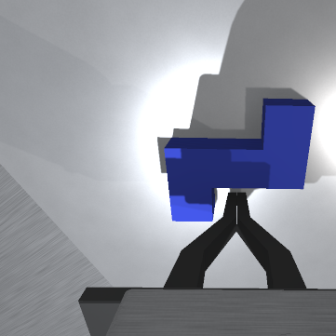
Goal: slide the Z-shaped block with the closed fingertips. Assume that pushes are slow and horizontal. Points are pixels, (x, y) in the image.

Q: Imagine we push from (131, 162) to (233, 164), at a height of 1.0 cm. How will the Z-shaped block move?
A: It slides along with almost no turn.
